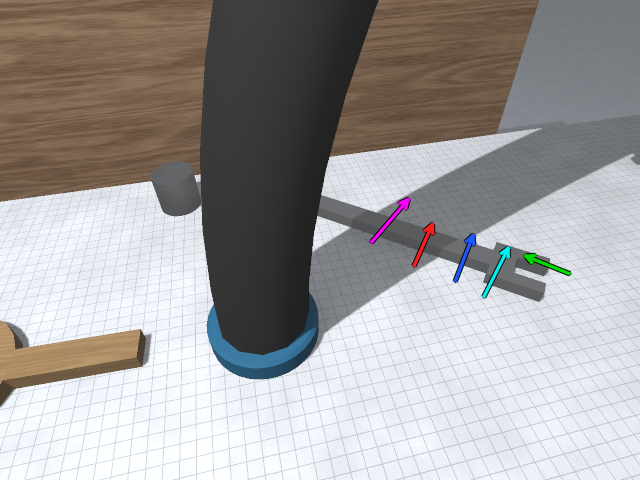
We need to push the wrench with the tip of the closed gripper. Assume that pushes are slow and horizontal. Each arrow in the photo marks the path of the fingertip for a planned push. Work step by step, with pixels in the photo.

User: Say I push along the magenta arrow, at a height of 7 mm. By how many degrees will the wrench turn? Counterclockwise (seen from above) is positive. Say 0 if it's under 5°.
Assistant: Center of mass: [422, 239]
Path: [371, 242] to [407, 199]
Looking along the push, its line passes 40 mm left of the center of mass.
Pushing on the left turns it clockwise.
Answer: -34
